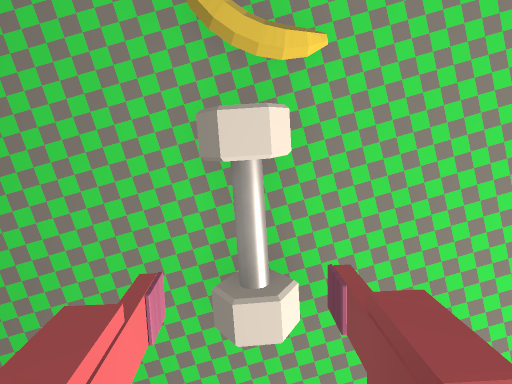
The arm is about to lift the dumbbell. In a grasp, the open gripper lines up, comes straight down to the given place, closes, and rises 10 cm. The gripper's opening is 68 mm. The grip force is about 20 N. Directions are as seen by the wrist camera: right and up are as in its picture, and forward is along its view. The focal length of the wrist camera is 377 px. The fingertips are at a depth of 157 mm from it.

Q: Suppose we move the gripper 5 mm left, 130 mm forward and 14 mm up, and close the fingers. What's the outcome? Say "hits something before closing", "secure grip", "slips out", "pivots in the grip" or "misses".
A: slips out

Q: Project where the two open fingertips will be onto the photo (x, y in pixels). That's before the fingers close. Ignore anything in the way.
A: (199, 229) and (288, 225)

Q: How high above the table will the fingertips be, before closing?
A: 37 mm

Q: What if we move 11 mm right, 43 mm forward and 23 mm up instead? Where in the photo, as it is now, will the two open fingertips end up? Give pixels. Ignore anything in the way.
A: (206, 228) and (333, 222)

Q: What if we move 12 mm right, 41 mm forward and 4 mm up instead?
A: (206, 264) and (335, 258)
